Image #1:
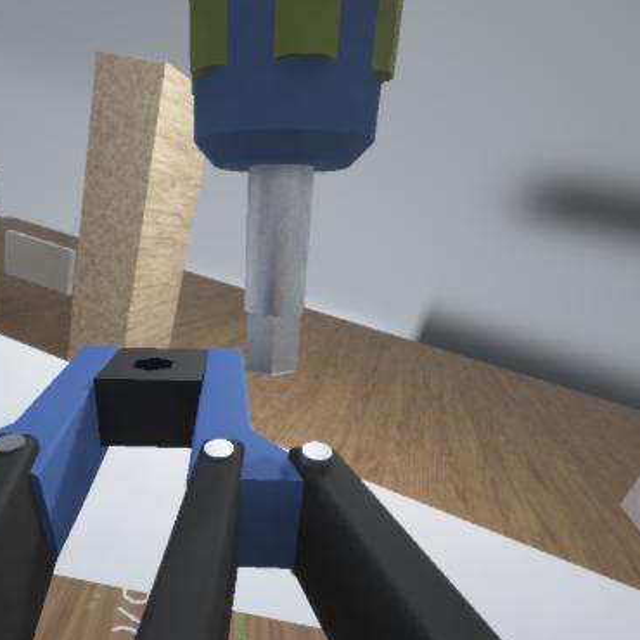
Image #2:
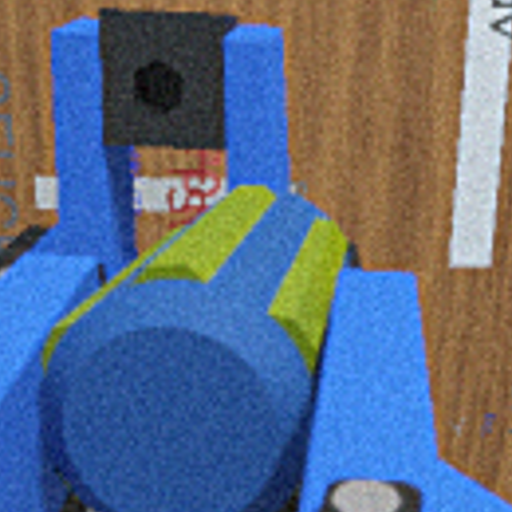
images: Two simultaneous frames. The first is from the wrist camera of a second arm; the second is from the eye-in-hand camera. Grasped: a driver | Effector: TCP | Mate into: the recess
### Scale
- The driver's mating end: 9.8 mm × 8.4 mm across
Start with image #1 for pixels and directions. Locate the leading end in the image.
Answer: [270, 367]
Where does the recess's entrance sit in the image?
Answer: [153, 363]
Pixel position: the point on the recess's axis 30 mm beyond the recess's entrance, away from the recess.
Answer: [146, 224]
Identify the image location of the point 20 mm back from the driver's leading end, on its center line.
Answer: [277, 246]
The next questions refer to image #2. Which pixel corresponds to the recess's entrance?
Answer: [158, 88]
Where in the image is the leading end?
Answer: [289, 233]
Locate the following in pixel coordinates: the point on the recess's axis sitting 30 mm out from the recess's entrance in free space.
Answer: [114, 96]
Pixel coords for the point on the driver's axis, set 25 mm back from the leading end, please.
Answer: [272, 261]
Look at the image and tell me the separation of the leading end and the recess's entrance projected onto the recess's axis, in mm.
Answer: 8 mm
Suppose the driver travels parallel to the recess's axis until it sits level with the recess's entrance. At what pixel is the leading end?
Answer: [294, 226]
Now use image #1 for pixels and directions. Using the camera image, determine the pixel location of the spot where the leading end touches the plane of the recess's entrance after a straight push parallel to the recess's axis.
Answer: [268, 407]
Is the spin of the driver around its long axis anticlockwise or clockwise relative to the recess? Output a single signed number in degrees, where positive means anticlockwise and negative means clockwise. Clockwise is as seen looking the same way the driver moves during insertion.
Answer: -2
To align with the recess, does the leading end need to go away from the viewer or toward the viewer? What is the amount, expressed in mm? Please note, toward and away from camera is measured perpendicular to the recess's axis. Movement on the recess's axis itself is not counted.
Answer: Away, 26 mm
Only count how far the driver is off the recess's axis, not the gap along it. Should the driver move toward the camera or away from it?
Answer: away
